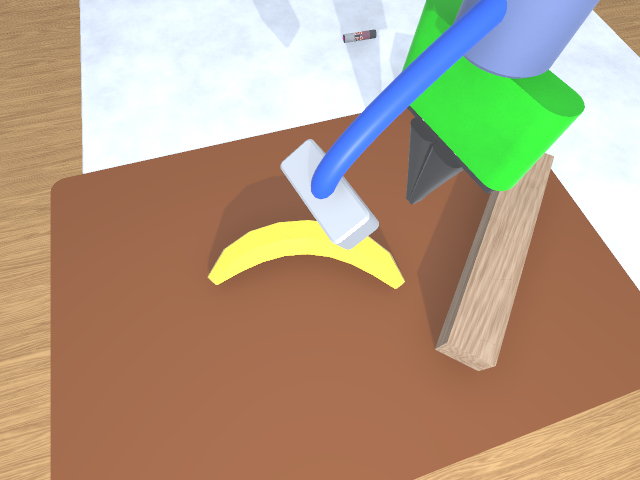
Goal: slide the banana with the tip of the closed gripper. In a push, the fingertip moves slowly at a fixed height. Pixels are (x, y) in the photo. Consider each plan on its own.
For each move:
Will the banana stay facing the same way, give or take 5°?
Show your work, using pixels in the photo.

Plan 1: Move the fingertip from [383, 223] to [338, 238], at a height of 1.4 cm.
Center of mass: [307, 246]
Looking along the push, its line passes 0.2 cm left of the center of mass.
The fingertip meets that side 48° from head-on, so it slides along it, and the force ends up left of the center of mass.
That turns it clockwise.
Answer: No

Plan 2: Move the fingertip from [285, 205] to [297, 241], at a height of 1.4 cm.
Center of mass: [307, 246]
Looking along the push, its line passes 0.8 cm right of the center of mass.
Pushing on the right turns it counterclockwise.
Answer: No
